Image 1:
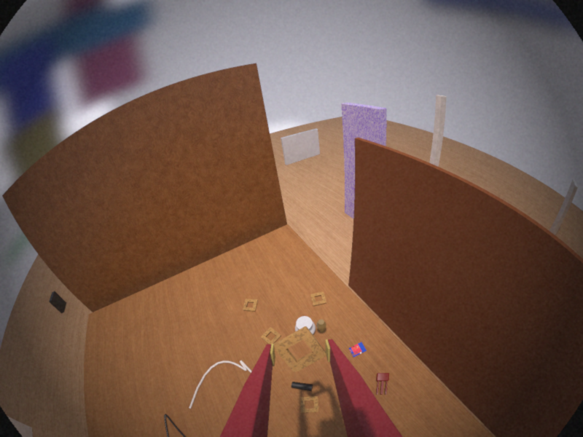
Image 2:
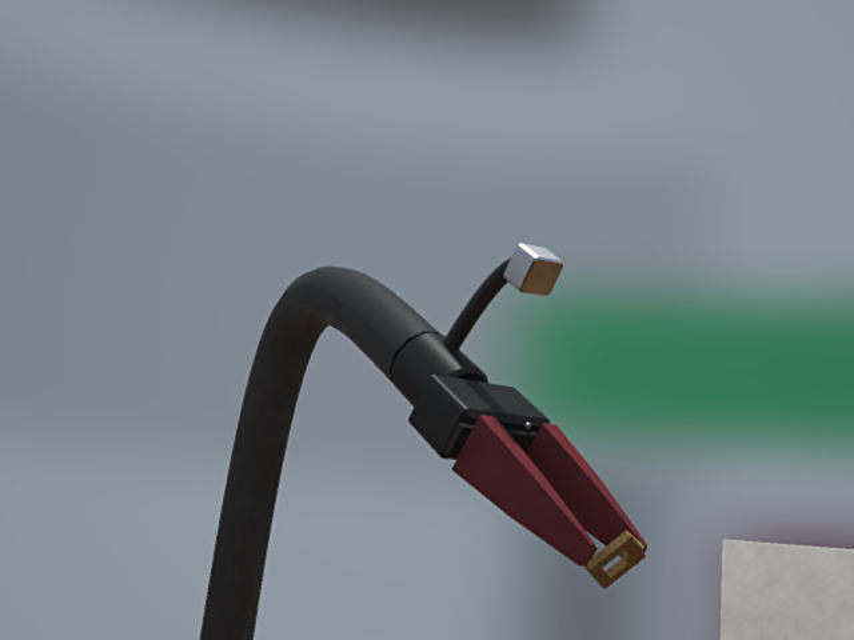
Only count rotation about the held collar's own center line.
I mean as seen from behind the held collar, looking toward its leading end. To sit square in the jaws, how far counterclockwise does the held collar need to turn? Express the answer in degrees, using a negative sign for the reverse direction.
-29

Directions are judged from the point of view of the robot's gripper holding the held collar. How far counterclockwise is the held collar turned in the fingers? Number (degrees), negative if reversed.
29

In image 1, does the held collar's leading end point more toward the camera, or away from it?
away

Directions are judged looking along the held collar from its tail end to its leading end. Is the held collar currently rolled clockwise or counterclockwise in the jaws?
counterclockwise

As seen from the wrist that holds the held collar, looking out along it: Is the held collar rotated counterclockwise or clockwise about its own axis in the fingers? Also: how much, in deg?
counterclockwise, 29 deg
